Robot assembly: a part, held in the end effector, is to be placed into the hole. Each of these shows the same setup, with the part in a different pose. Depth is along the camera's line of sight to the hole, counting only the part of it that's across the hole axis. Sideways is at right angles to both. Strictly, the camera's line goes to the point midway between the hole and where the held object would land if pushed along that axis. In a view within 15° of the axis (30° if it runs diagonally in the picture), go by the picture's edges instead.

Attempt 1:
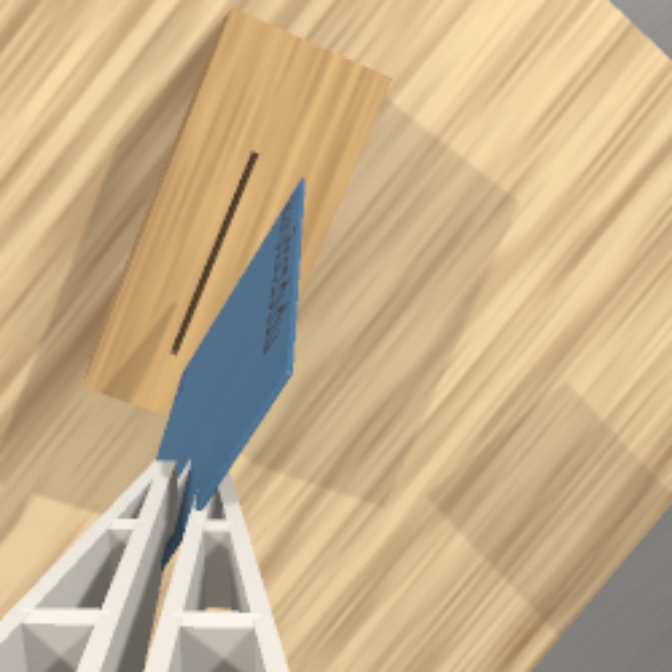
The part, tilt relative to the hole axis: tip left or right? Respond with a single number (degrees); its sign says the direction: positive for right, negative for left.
9
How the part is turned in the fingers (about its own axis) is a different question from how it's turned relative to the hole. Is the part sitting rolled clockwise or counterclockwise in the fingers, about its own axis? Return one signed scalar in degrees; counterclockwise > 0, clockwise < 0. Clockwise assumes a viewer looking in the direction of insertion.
-30
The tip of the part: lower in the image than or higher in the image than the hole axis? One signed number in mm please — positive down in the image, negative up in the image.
0.3
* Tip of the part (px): (241, 279)
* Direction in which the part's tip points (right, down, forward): [0.01, -0.34, 0.94]

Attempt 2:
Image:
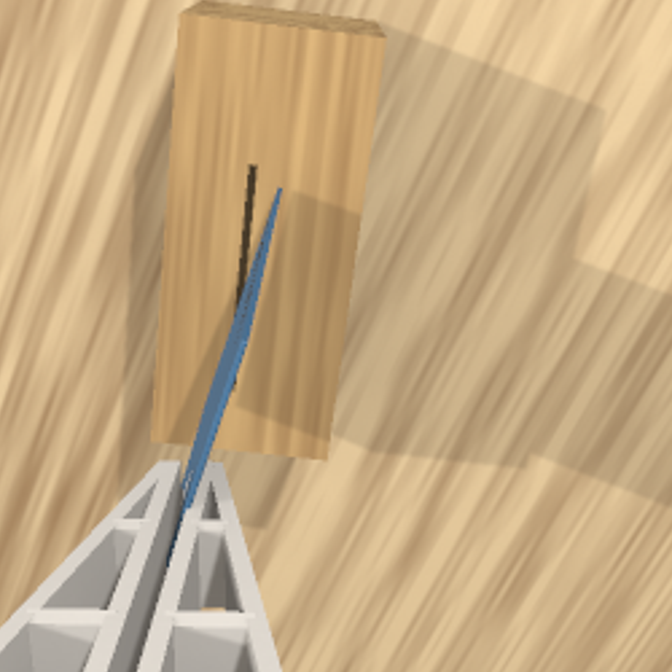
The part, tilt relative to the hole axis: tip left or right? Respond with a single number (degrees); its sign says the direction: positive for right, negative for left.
1
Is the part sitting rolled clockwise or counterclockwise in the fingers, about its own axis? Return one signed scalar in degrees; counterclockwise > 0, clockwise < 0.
-18
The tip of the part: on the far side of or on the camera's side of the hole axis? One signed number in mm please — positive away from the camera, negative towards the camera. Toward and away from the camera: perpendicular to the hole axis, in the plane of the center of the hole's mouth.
2.6
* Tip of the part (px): (242, 299)
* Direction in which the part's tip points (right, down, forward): [0.02, -0.28, 0.96]

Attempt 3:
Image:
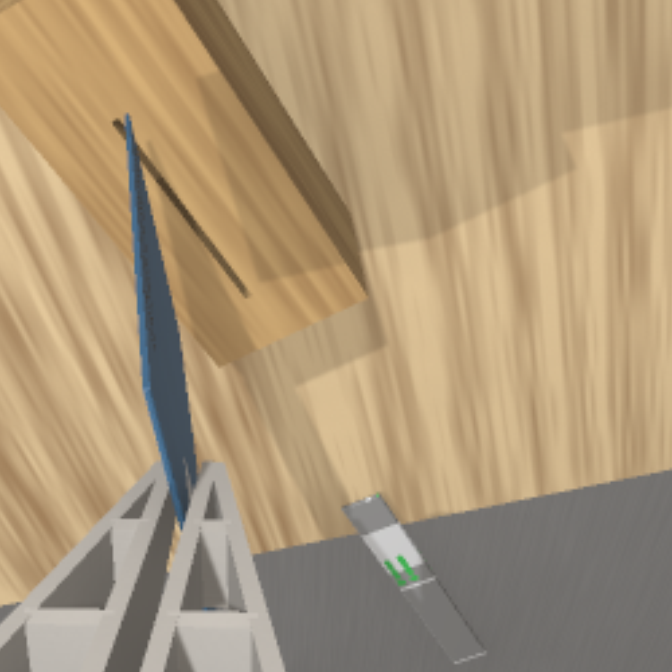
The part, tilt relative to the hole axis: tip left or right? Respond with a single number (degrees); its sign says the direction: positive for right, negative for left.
-6
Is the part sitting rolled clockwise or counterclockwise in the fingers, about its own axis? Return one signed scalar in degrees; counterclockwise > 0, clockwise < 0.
7
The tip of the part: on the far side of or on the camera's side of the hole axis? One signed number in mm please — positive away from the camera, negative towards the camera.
-2.1
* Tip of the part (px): (154, 230)
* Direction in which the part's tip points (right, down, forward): [-0.20, -0.49, 0.85]

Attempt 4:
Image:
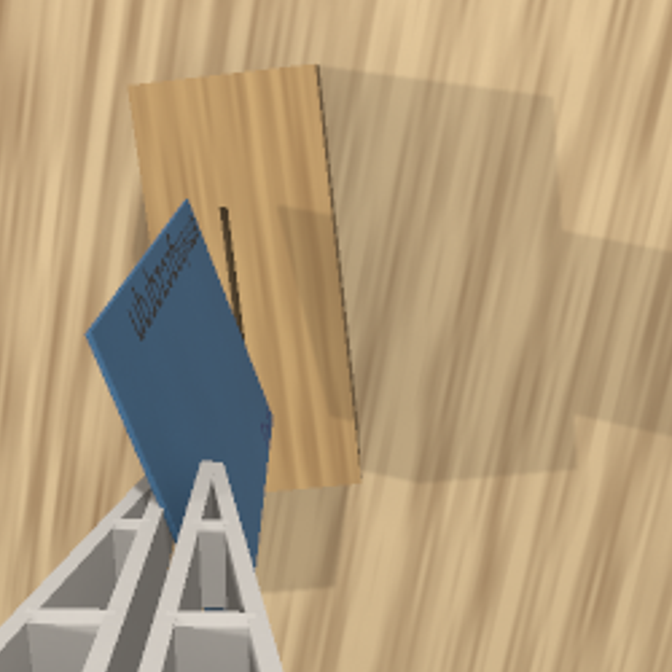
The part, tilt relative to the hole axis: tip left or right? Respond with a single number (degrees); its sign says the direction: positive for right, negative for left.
-3
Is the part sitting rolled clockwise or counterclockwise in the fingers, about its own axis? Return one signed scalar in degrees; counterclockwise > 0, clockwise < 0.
20
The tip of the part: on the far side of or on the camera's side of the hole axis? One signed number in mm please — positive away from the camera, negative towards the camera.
-4.5
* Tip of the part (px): (230, 311)
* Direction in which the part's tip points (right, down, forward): [0.01, -0.24, 0.97]

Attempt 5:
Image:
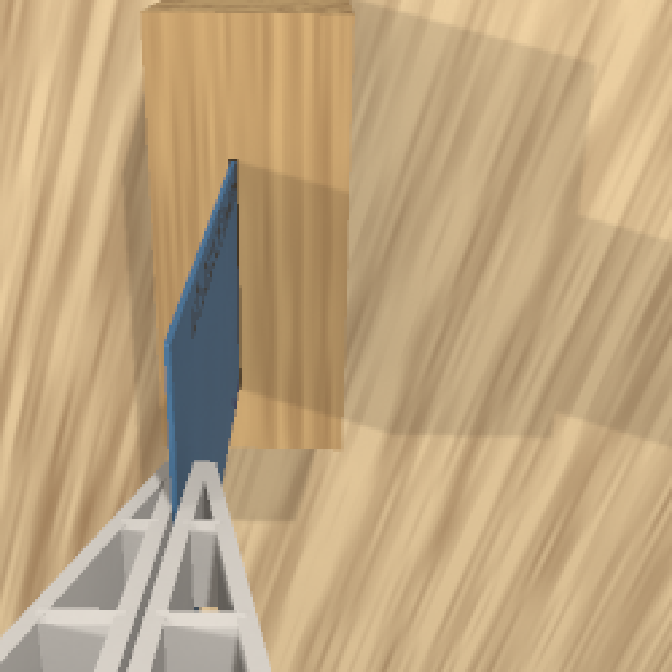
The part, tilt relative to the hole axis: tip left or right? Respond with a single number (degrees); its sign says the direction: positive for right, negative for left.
0
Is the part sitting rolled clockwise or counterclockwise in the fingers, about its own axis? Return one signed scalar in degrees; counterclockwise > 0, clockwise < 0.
0
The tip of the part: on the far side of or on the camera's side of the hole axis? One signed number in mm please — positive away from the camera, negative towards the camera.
0.0
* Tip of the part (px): (235, 279)
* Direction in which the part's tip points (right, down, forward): [0.01, -0.34, 0.94]
